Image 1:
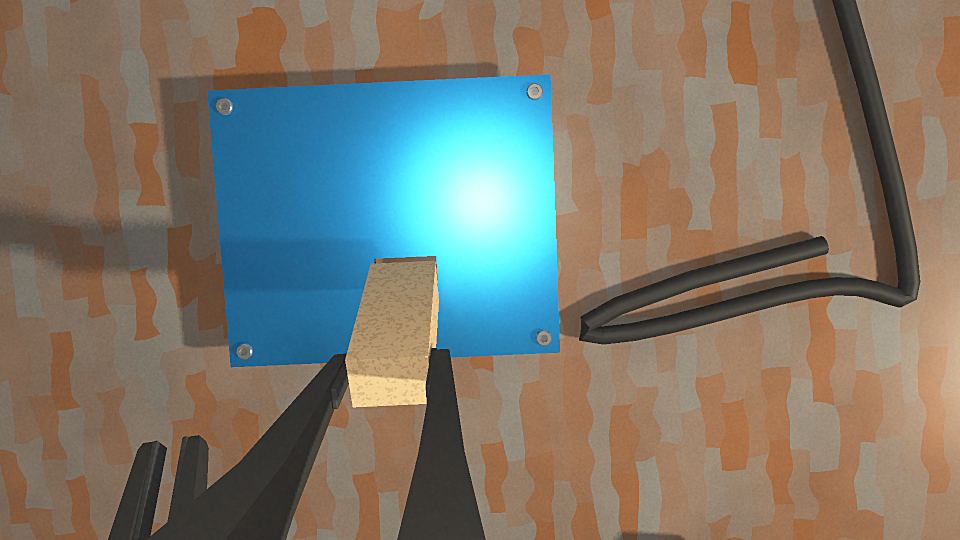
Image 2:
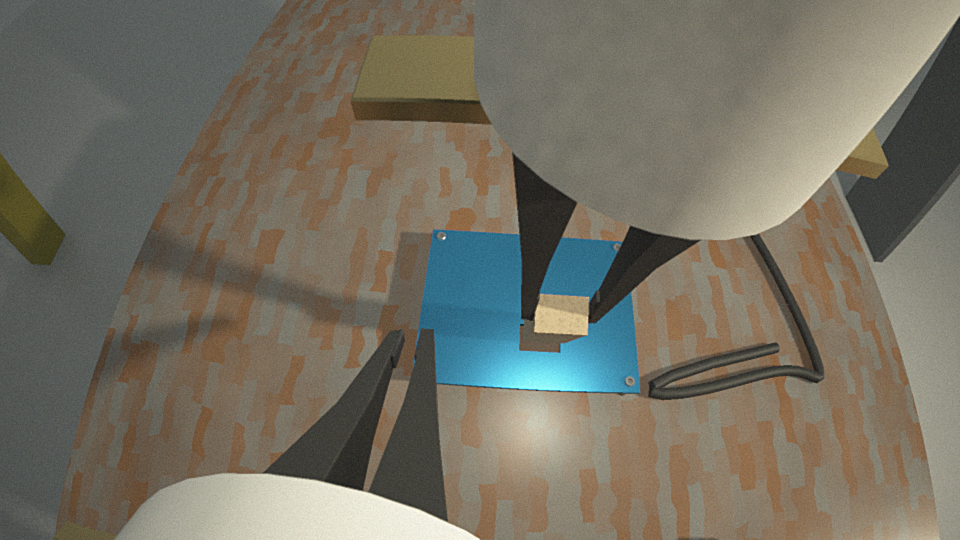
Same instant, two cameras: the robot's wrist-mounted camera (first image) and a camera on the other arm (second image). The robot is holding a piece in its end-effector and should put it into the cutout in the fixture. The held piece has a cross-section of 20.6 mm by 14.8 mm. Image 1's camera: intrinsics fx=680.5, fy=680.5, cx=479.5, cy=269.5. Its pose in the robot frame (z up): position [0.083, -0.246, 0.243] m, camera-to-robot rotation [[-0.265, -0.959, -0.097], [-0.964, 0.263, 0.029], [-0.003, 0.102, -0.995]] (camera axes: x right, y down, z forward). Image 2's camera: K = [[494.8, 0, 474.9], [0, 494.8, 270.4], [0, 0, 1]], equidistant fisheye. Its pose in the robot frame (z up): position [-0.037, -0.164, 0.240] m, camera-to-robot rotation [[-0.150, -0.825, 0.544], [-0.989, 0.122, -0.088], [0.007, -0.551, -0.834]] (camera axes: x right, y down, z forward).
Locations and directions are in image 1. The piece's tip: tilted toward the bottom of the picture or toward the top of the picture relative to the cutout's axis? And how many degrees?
22° up
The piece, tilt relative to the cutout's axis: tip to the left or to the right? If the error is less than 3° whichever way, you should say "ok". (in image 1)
ok
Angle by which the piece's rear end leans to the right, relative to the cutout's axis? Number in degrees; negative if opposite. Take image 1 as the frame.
1
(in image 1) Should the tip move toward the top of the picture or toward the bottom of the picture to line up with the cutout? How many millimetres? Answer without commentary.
0.3 mm down
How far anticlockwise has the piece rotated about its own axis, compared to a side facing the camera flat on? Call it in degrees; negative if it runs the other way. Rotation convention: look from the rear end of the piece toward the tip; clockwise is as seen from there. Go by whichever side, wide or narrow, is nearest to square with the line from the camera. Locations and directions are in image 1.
13
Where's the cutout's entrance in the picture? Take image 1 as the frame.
[406, 279]
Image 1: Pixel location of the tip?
[405, 282]
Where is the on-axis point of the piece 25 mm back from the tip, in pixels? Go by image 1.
[398, 323]
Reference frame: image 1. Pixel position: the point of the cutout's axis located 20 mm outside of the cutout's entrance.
[399, 286]
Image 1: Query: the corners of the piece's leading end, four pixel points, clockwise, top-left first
[370, 263], [435, 260], [438, 301], [375, 304]
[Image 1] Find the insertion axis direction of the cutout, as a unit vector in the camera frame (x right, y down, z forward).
[0.00, -0.10, 0.99]
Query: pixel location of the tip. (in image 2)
[544, 327]
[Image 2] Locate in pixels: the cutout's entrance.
[539, 338]
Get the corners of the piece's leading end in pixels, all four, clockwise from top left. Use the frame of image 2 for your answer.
[524, 311], [566, 313], [564, 343], [522, 341]
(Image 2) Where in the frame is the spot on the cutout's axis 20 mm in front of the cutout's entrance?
[545, 319]
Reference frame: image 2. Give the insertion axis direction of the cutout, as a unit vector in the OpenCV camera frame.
[-0.01, 0.55, 0.83]
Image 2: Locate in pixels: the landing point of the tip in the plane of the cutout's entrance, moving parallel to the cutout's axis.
[541, 337]
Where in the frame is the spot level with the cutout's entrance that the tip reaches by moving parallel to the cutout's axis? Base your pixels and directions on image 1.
[409, 278]
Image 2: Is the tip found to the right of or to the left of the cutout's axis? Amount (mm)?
0.8 mm right
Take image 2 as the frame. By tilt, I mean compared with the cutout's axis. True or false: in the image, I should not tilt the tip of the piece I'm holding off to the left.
True
